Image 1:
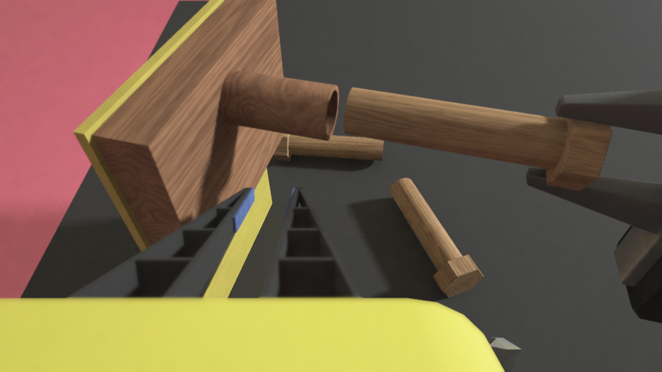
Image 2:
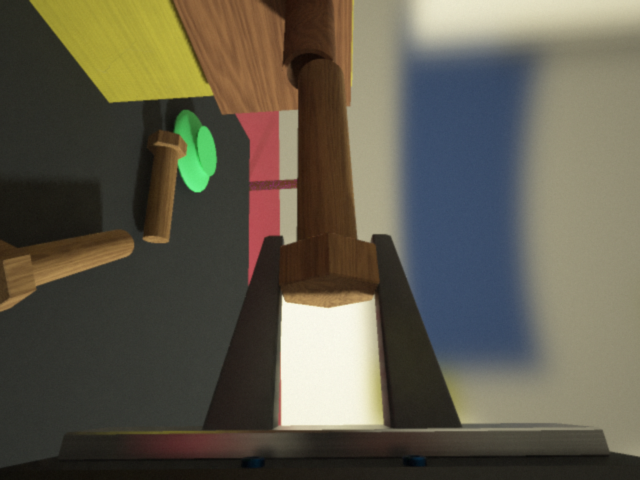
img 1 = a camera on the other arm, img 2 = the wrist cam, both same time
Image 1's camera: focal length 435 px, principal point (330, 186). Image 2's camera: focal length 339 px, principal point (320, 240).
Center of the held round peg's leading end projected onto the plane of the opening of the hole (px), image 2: (320, 66)
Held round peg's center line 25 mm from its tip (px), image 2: (322, 121)
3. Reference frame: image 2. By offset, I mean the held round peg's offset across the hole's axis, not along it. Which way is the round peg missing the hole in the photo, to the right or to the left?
It's missing it to the right.
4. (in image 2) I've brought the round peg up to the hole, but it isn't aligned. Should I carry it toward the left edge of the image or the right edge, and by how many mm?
The left edge, 5 mm
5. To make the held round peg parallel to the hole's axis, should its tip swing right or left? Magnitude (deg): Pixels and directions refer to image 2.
1 deg right
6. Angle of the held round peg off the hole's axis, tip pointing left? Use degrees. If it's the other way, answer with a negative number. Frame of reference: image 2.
1
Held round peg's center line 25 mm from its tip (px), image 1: (406, 120)
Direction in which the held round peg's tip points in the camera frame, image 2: [-0.02, -0.89, 0.46]
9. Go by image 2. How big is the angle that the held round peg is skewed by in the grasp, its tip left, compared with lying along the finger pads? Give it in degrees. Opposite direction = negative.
1
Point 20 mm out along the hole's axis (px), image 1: (375, 120)
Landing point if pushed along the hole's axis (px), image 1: (330, 107)
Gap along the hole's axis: 9 mm
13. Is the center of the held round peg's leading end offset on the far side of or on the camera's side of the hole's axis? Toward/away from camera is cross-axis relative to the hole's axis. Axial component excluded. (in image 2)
Camera's side
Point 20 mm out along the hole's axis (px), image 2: (309, 105)
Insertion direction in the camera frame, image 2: [-0.01, -0.90, 0.44]
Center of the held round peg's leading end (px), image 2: (321, 80)
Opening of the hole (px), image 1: (332, 113)
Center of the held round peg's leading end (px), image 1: (349, 110)
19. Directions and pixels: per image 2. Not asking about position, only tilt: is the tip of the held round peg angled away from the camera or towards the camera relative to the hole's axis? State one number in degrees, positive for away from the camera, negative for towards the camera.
1
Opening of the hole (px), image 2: (309, 74)
